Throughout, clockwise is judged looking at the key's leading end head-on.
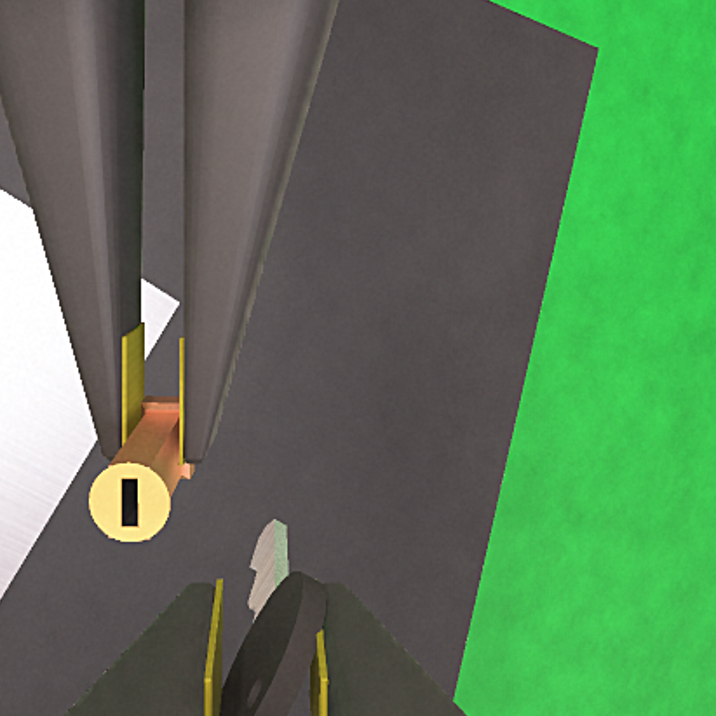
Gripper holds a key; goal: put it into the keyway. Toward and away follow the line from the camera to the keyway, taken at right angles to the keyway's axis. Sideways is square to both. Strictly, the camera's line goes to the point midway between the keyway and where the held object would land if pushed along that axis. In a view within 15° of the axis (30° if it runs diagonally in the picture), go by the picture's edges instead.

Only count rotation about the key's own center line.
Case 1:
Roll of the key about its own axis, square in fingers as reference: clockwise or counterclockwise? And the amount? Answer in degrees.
counterclockwise, 29°
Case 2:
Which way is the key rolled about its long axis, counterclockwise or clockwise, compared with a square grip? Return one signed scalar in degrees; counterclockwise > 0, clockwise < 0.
29
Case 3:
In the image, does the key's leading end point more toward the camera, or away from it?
away
